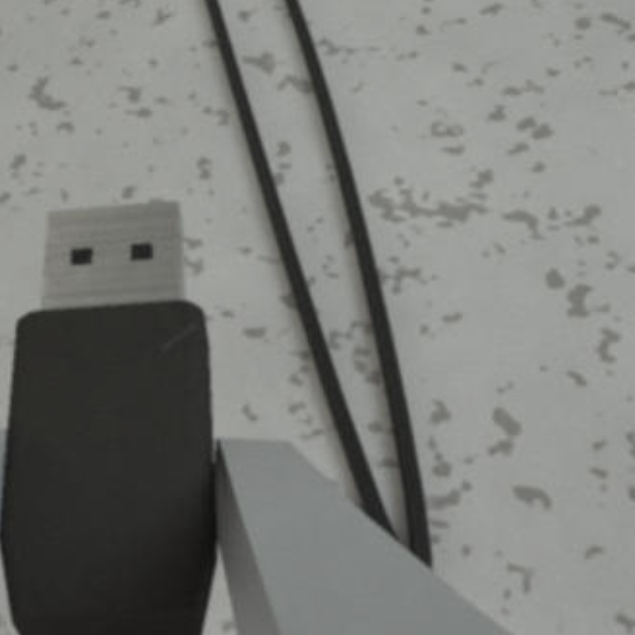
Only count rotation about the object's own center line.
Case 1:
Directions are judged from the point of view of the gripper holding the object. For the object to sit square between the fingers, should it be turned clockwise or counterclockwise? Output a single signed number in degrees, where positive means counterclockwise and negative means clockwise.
-12

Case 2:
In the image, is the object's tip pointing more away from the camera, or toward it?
away

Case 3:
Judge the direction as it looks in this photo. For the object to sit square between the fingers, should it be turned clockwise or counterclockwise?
clockwise
